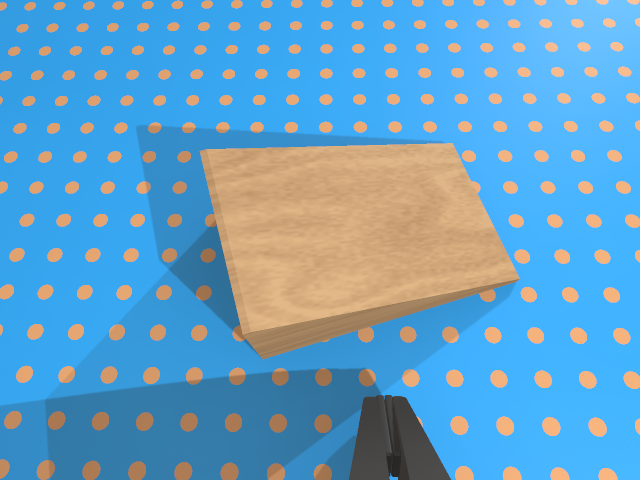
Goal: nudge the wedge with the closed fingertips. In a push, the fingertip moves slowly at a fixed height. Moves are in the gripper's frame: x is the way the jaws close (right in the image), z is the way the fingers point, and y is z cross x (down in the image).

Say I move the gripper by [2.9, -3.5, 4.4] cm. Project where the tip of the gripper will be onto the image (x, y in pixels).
[459, 223]

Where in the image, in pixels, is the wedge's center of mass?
[331, 239]

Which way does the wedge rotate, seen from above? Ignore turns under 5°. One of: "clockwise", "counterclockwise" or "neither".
counterclockwise
